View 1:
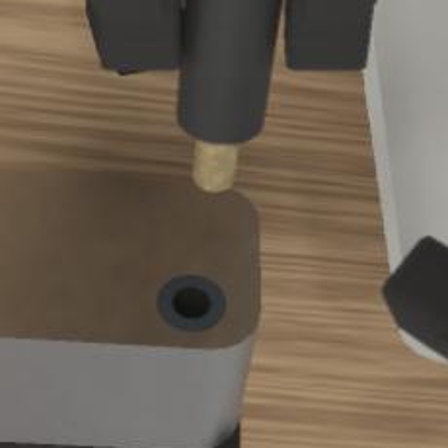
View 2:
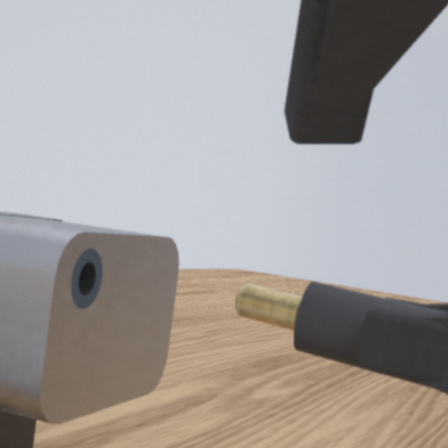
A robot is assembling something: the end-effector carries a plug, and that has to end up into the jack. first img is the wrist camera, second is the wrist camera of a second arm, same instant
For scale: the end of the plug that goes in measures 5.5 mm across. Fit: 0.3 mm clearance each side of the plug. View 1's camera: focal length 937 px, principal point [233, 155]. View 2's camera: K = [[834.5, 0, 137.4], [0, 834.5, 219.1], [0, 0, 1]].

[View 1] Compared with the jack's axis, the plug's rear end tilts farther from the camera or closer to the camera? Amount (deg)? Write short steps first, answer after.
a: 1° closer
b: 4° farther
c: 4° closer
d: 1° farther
If it were straight, the plug would be seen about 44° from end-on
It's seen about 48° from end-on
Its rear end leans 48 - 44 = 4° farther from the camera, so its tip points closer to the camera
Answer: b
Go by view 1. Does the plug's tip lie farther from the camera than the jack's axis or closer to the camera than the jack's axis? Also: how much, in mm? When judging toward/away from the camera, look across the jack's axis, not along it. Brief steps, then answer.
View 1: tip at [213, 181], jack at [191, 302]
View 2: tip at [239, 298], jack at [87, 278]
Let g be the gap along the axis, d the offset away from view 1's camera, and s the offset to the right in view 1
s ≈ 1.0 mm
In view 1 it looks 16.0 mm out along the axis: 0.59 g + 0.81 d = 16.0
In view 2 it looks 24.6 mm out along the axis: 0.87 g + 0.02 d - 0.49 s = 24.6
Solving: g = 28.9 mm, d = -1.3 mm
Answer: closer, 1.3 mm
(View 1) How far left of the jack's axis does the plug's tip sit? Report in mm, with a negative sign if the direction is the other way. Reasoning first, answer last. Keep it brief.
Tip at [213, 181], jack at [191, 302]
Gap along the axis ≈ 28.8 mm
Pushed straight in, it lands at [196, 309]
Its miss has a component of 6.2 px right
Scale that way ≈ 6.48 px/mm
Offset = 6.2 / 6.48 = 1.0 mm
Answer: -1.0
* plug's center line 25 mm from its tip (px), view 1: [231, 21]
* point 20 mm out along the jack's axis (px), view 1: [201, 218]
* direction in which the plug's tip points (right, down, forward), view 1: [-0.10, 0.76, 0.65]
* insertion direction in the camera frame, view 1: [-0.10, 0.70, 0.70]
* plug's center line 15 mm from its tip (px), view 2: [330, 322]
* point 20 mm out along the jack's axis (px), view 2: [190, 297]
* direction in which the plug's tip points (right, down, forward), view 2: [-0.88, -0.20, 0.44]
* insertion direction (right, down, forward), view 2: [-0.89, -0.12, 0.44]
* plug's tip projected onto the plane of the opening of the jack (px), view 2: [85, 271]
